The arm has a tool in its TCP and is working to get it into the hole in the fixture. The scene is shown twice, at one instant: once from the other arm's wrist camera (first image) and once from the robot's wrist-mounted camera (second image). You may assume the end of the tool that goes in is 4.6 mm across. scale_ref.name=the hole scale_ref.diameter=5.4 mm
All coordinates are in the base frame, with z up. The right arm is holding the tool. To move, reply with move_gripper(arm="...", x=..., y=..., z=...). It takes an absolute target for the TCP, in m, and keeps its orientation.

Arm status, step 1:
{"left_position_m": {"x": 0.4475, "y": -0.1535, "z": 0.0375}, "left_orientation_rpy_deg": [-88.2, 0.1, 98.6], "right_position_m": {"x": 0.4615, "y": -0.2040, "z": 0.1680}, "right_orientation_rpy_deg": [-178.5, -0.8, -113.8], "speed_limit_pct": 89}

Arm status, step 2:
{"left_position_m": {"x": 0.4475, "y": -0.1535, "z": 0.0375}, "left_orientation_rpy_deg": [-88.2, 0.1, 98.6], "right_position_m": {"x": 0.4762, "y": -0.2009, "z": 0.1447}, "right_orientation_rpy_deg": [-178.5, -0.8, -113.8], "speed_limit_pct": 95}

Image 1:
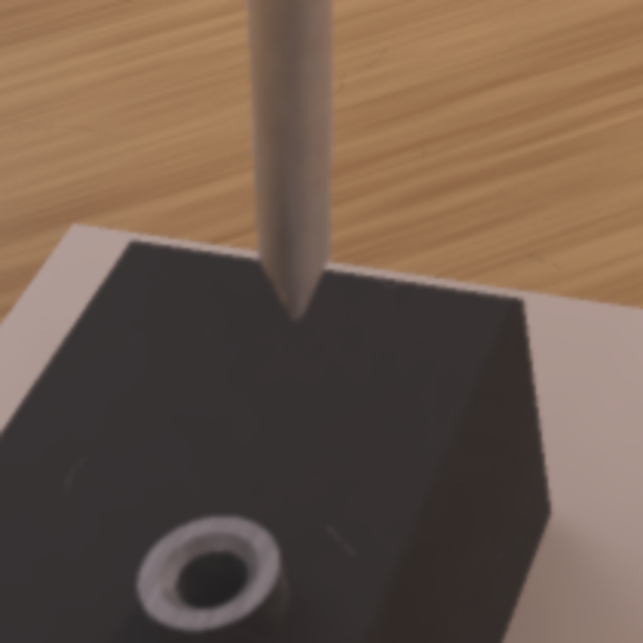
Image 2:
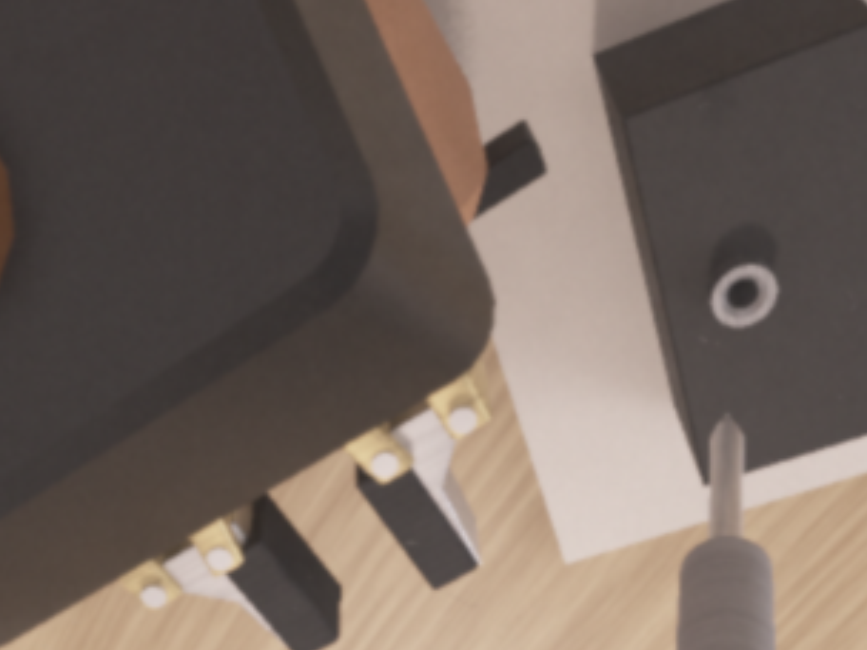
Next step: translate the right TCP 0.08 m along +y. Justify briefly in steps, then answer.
Now at {"x": 0.4762, "y": -0.2009, "z": 0.1447}
Move by {"x": 0.0000, "y": 0.0800, "z": 0.0000}
x: 0.4762 + 0.0000 = 0.4762
y: -0.2009 + 0.0800 = -0.1209
z: 0.1447 + 0.0000 = 0.1447
=> move_gripper(arm="right", x=0.4762, y=-0.1209, z=0.1447)
